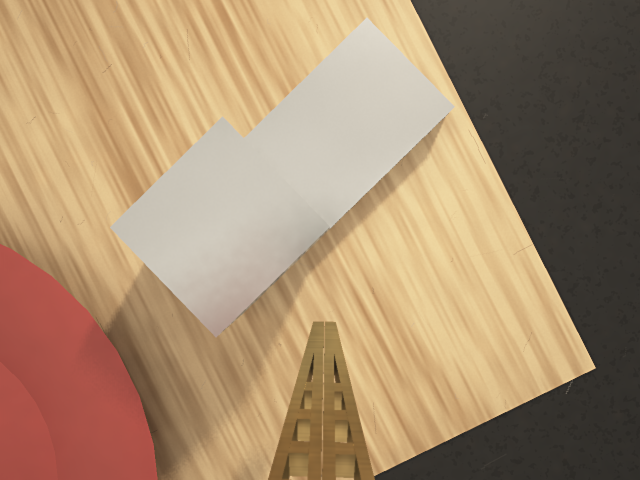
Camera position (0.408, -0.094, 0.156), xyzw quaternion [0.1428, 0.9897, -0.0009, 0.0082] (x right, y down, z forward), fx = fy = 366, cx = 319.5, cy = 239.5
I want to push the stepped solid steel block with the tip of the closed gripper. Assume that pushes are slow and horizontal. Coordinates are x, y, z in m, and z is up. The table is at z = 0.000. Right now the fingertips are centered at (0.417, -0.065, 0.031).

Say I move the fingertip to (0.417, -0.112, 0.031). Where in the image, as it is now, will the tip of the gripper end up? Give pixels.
(284, 196)

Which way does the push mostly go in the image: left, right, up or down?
up

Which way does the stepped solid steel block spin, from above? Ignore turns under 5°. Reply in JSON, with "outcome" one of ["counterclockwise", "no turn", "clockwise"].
{"outcome": "counterclockwise"}

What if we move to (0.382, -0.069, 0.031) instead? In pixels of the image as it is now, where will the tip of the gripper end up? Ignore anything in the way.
(420, 289)

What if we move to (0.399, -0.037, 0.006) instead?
(386, 366)

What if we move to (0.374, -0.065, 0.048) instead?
(462, 303)

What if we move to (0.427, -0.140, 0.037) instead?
(231, 120)

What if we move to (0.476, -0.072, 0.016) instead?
(172, 344)

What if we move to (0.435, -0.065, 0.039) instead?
(271, 350)
